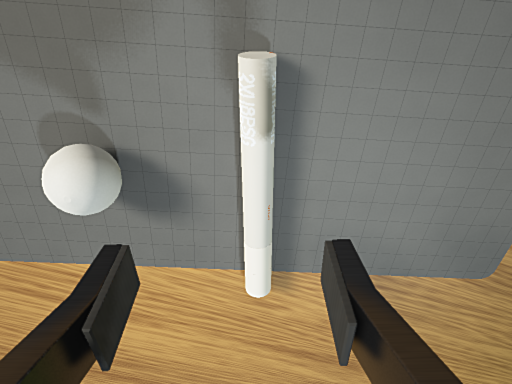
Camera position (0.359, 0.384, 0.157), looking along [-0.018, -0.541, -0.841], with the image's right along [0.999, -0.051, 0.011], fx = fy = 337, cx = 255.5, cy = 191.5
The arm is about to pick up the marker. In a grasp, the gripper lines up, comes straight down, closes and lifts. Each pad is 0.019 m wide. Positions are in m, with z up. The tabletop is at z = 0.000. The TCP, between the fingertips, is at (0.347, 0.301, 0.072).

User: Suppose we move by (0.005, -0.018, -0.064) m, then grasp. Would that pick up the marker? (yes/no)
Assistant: yes
